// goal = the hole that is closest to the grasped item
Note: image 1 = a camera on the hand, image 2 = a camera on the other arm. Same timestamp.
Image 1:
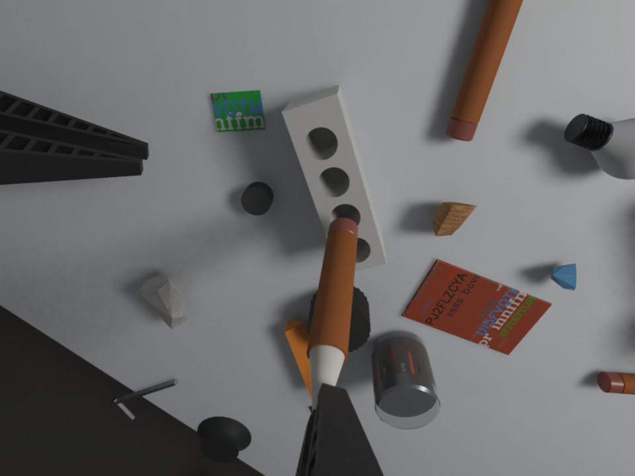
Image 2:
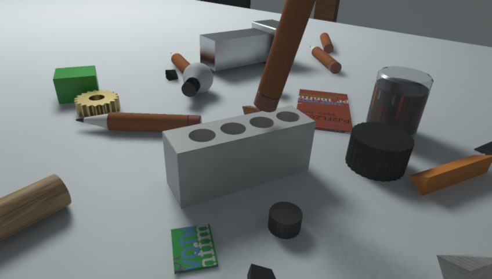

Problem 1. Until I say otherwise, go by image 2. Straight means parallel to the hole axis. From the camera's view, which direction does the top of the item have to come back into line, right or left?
Left
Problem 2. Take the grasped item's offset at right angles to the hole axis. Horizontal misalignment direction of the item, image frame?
right
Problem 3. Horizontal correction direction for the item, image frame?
left
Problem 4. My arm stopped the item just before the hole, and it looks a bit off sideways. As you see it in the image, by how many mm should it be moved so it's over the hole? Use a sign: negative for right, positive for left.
+1.2 mm
